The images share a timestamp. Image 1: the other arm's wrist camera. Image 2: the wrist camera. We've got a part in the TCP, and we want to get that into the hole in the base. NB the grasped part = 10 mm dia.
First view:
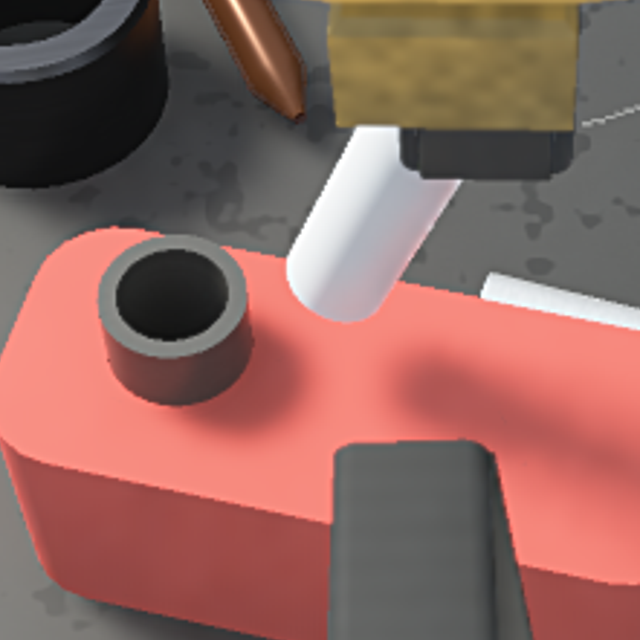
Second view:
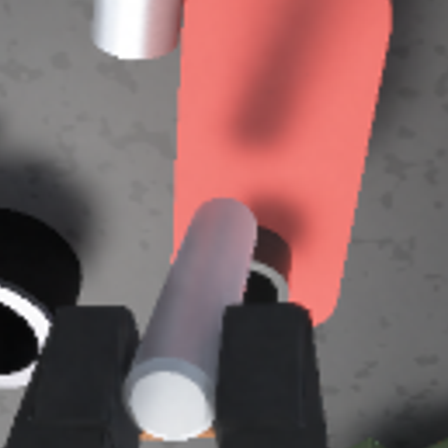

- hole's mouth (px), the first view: (172, 294)
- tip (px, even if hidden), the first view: (333, 283)
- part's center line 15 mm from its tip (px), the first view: (386, 193)
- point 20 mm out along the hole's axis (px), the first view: (152, 160)
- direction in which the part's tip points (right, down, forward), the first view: [-0.36, 0.50, 0.79]
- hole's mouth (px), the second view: (244, 293)
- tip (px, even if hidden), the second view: (224, 226)
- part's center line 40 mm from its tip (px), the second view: (182, 361)
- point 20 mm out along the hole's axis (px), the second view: (235, 390)
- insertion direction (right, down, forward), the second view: [-0.01, -0.66, 0.75]
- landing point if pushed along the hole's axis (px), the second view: (225, 220)
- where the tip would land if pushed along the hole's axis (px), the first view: (333, 291)
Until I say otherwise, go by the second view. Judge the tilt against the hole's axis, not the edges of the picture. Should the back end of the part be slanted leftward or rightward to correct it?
It should be slanted rightward.
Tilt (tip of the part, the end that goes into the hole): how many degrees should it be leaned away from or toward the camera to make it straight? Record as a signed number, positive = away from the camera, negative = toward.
-18°
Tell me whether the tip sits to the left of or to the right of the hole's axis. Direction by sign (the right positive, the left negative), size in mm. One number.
-4.3
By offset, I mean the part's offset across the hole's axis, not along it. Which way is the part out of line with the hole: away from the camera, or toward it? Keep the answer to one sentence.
It is out of line toward the camera.
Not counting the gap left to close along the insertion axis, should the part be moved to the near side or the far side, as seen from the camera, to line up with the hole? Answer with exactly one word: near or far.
far
